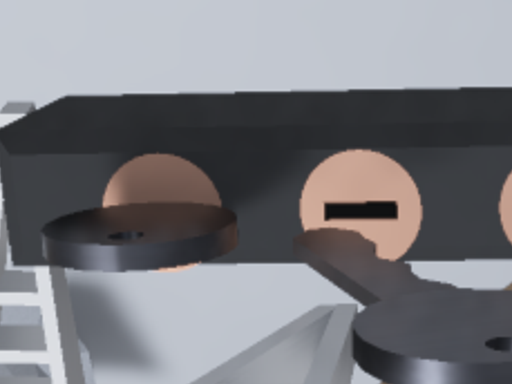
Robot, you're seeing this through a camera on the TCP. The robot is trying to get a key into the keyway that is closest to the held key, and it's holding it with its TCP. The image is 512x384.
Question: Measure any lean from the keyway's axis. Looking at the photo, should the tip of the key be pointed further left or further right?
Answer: It should be pointed further right.
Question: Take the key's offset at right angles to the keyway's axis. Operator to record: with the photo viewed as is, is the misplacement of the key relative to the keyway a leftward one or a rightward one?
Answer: Leftward
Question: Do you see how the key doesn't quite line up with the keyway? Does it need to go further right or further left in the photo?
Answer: It needs to go further right.
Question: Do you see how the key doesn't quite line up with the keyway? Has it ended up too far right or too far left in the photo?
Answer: It's ended up too far left.
